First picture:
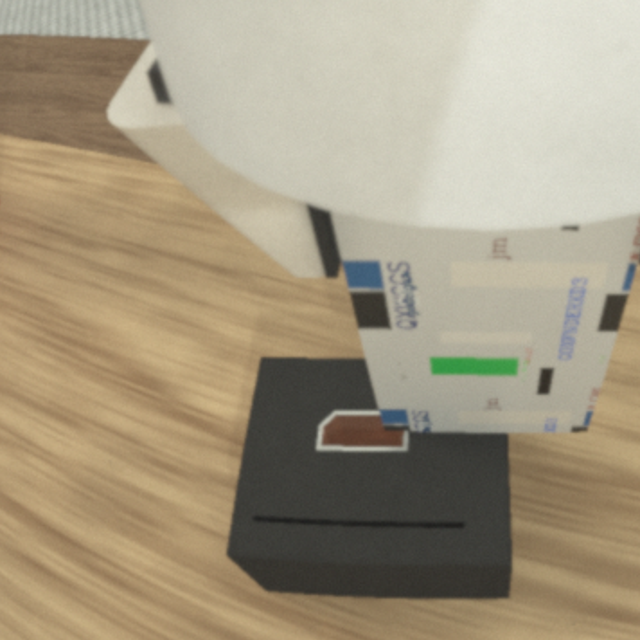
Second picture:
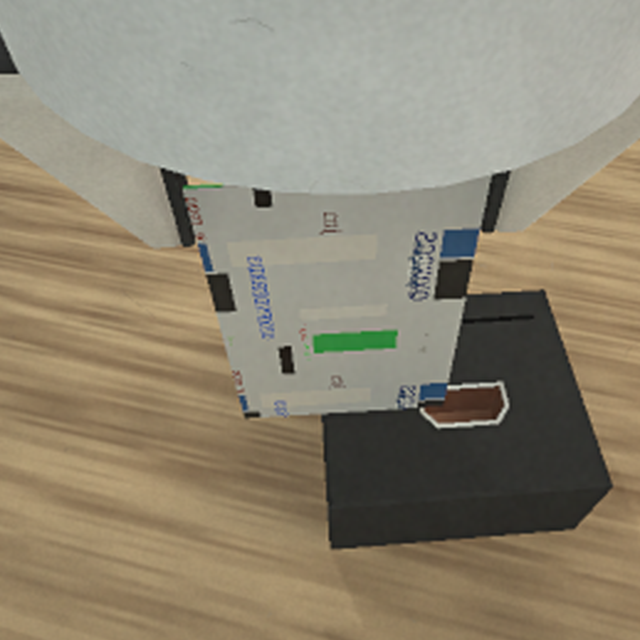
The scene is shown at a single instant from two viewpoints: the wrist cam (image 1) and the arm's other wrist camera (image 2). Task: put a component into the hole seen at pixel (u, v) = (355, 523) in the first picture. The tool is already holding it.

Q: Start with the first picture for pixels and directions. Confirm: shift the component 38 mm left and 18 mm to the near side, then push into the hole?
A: No. Tilt the component's top 2° to the far side, pivoting on its tip. Then make that move, and push it straight in.
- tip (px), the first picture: (485, 431)
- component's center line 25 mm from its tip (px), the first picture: (486, 386)
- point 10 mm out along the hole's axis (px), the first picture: (348, 509)
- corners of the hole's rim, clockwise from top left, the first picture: (255, 515), (461, 521), (461, 527), (254, 521)
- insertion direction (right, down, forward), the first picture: [0.00, 0.66, 0.76]
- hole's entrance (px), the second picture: (446, 322)
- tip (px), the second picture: (344, 411)
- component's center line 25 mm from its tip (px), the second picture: (342, 362)
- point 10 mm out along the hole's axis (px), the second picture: (450, 303)
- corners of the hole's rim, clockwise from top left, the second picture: (358, 326), (531, 314), (533, 319), (358, 330)
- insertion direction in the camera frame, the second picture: [0.00, 0.66, 0.76]
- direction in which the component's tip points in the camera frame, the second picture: [0.02, 0.68, 0.73]
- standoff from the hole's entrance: 1 mm
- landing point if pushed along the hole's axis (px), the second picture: (344, 412)
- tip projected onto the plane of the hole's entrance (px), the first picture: (485, 432)
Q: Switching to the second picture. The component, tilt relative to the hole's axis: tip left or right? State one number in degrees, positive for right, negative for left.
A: 1
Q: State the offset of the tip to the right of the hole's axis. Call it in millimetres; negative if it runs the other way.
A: -25
